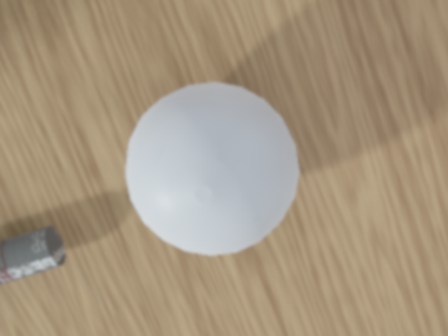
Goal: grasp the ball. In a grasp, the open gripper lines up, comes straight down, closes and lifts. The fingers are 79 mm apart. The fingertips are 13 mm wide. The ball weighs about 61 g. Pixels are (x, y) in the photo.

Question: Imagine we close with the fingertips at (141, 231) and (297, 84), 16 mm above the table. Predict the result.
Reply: It's held firmly, and lifts cleanly.
